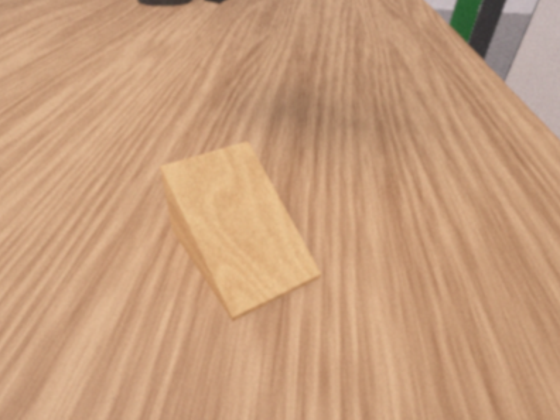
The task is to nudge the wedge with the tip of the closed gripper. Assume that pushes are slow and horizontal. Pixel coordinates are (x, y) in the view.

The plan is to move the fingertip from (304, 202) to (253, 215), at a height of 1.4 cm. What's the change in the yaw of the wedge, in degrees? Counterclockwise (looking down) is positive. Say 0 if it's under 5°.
0
